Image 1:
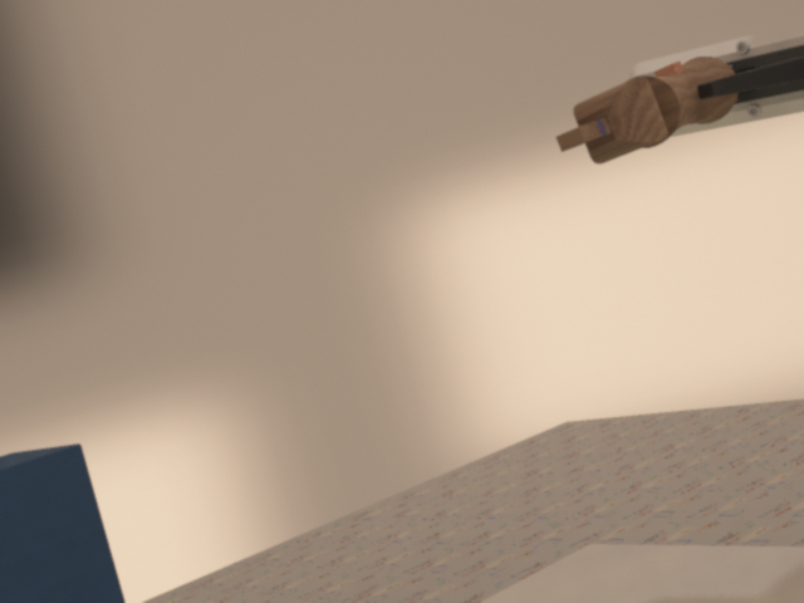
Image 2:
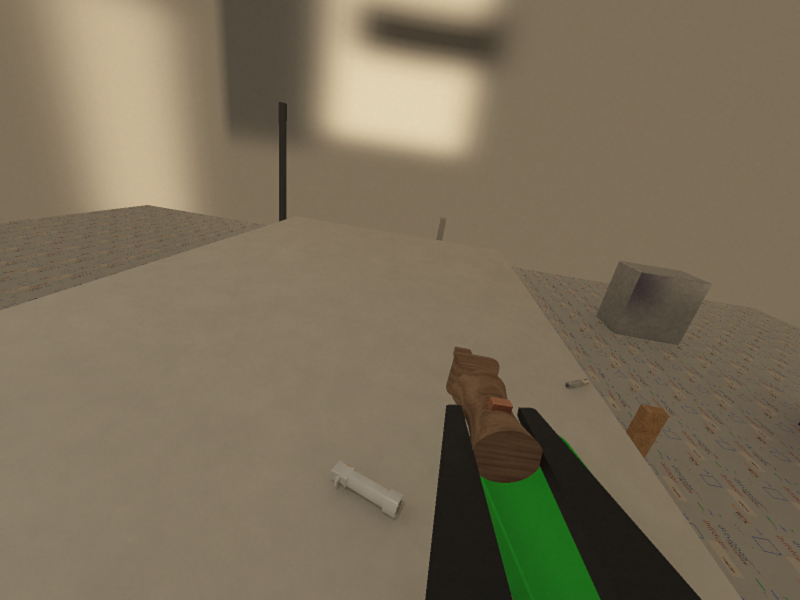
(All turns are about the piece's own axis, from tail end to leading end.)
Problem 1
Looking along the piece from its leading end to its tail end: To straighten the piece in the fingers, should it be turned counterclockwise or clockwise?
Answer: Clockwise
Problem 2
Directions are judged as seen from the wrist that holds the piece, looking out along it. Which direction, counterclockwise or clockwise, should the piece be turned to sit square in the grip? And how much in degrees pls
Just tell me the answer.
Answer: Counterclockwise, 9°
